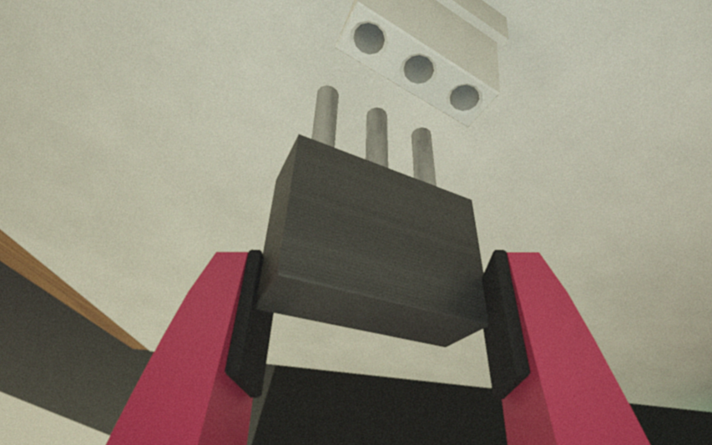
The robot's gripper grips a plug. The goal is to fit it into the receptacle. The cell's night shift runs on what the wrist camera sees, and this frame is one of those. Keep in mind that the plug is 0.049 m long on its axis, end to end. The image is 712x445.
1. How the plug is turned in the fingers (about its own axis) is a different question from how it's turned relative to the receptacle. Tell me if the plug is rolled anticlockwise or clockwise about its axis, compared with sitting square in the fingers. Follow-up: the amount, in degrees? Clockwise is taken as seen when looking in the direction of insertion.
28° clockwise

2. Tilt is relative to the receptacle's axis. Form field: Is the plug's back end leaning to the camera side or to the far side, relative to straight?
The back end leans 3° to the far side.

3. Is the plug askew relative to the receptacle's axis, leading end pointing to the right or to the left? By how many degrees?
9° left

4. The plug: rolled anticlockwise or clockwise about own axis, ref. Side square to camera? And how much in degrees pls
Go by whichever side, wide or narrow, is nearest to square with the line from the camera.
28° clockwise

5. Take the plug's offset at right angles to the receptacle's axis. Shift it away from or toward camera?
Toward
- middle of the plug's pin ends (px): x=376, y=115
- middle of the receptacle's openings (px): x=418, y=71
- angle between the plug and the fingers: 0°
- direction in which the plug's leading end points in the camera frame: [0.01, -0.83, 0.55]
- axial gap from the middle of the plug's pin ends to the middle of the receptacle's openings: 2 mm
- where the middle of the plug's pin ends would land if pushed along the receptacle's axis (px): x=378, y=109
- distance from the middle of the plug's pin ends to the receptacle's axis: 13 mm
